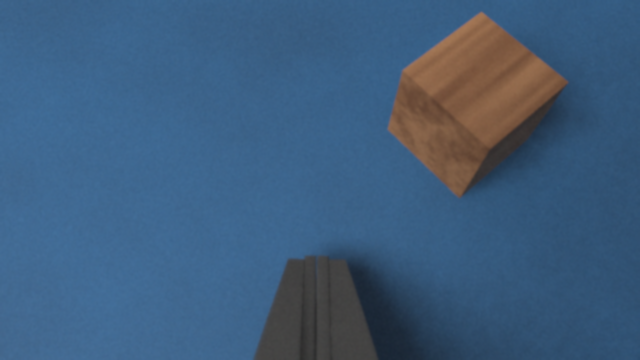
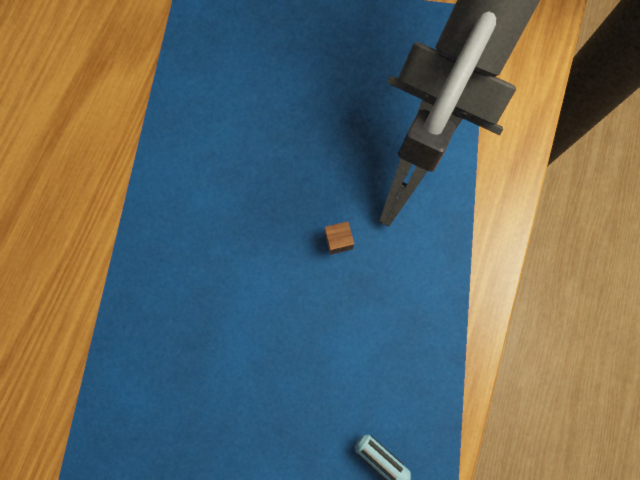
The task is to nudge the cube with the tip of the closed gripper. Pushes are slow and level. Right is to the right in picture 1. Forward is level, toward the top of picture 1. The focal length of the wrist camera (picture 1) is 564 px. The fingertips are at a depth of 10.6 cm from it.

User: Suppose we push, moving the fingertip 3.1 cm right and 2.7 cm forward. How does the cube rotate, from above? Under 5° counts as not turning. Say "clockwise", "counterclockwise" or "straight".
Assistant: counterclockwise
